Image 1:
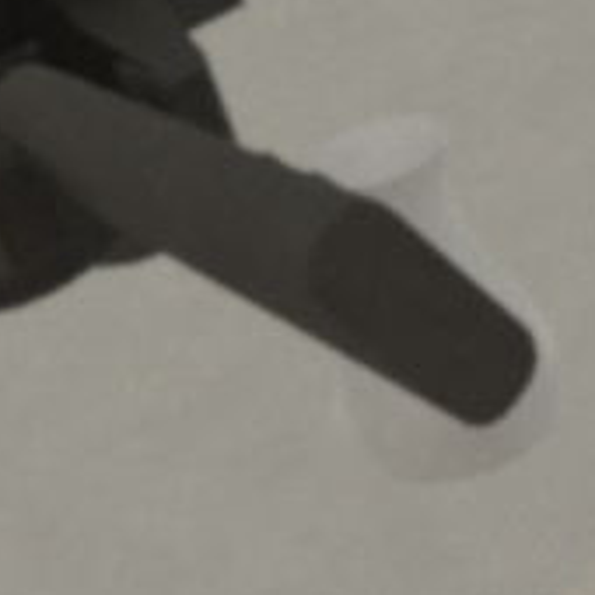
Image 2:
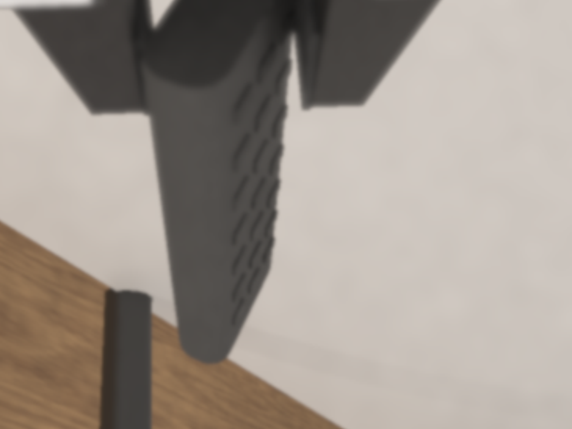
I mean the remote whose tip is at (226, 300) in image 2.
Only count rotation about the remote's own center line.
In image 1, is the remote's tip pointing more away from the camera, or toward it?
Toward
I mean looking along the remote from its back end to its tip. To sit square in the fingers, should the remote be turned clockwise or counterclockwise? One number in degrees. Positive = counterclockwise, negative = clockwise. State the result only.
+27
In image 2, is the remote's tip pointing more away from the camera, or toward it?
Away
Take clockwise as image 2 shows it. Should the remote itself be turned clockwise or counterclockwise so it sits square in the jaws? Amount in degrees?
27 degrees counterclockwise
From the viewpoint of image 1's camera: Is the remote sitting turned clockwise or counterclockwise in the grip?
Counterclockwise
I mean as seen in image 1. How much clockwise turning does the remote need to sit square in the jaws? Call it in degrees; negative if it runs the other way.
+27
